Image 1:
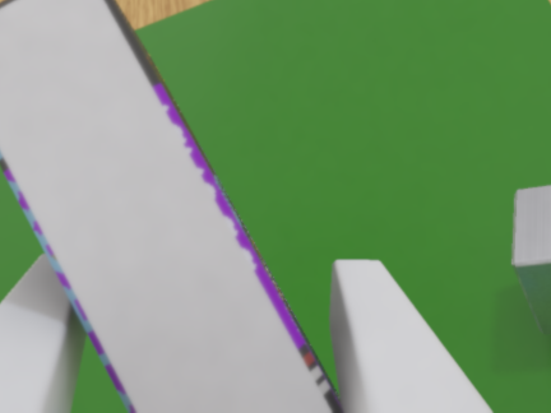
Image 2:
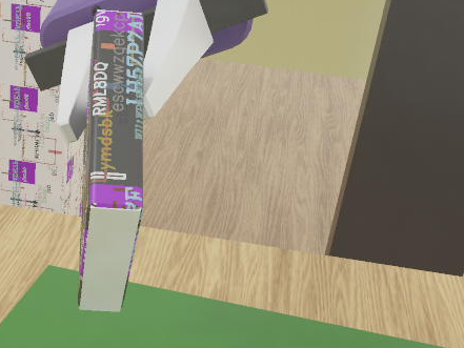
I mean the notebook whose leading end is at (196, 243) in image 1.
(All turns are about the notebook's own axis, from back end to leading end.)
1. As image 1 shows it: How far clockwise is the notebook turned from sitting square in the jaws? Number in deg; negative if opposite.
-31
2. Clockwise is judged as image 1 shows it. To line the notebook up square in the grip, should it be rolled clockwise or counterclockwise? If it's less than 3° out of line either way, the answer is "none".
clockwise
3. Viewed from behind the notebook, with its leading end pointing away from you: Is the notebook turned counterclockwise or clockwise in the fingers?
counterclockwise
